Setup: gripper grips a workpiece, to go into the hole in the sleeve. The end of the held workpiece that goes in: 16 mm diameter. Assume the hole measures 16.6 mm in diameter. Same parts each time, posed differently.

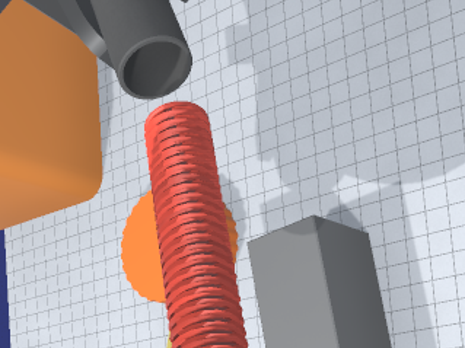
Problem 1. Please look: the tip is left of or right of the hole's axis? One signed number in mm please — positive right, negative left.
0.0
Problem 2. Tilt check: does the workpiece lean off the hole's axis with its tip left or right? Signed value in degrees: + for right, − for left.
9
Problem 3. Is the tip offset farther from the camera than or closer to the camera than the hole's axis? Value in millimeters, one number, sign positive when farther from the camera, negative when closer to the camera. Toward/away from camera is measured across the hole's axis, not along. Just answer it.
0.0
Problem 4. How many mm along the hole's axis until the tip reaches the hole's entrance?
19.2 mm

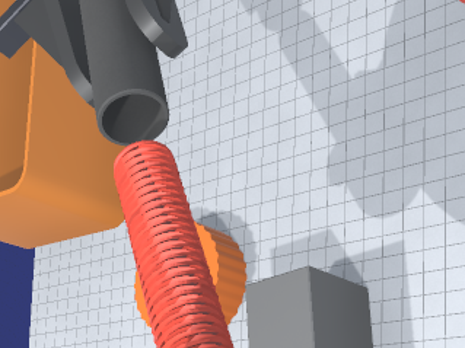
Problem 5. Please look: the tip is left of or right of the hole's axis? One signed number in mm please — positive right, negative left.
0.5
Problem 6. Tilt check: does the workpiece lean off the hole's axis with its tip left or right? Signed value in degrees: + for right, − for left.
-4
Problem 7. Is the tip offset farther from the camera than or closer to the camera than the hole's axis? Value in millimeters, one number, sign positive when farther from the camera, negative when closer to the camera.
-2.0
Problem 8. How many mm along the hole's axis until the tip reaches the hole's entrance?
18.6 mm

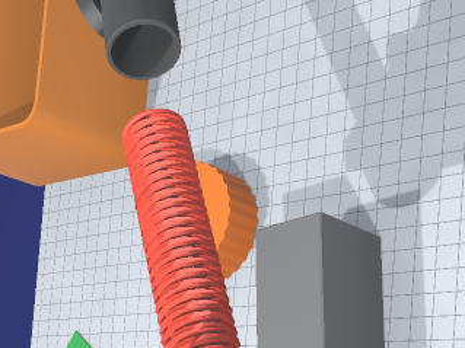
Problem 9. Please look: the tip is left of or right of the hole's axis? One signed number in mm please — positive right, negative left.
0.0
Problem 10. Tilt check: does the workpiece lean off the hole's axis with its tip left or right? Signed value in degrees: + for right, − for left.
-4
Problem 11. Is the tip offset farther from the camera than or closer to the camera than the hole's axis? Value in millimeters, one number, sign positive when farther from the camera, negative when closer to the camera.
-0.1
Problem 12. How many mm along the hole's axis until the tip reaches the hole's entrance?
27.1 mm

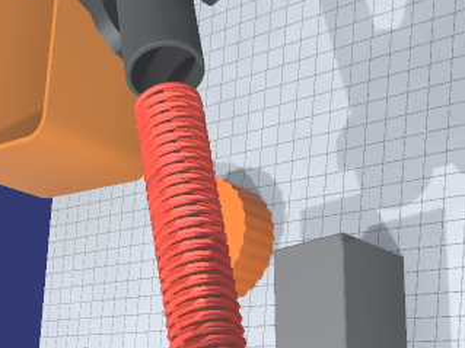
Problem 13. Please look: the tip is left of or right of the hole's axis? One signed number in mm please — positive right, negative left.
-0.4
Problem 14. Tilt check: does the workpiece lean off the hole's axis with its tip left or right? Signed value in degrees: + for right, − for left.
-1
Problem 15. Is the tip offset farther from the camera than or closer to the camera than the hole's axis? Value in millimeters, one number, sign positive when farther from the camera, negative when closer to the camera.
-2.4
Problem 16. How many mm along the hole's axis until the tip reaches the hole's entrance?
12.1 mm

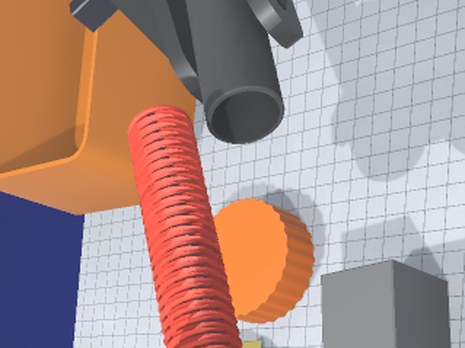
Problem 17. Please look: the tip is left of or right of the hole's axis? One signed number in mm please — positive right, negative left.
-20.6
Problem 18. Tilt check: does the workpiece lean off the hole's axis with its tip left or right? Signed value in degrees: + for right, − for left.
-3
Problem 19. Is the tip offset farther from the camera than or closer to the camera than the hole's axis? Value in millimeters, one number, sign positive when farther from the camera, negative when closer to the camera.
-4.9
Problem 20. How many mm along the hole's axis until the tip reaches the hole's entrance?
3.0 mm

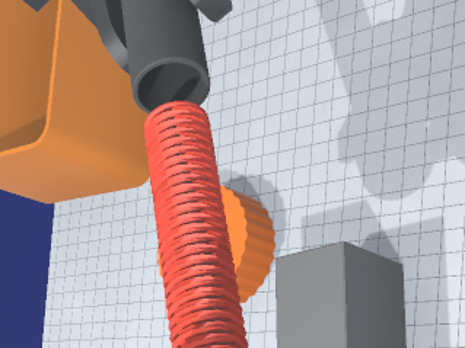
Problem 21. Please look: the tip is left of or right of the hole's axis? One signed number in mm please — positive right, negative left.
0.0
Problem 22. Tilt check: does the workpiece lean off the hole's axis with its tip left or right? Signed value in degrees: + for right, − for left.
0
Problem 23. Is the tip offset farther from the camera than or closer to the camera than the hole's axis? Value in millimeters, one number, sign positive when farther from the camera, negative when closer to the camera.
0.0
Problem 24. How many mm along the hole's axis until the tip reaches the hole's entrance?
11.1 mm
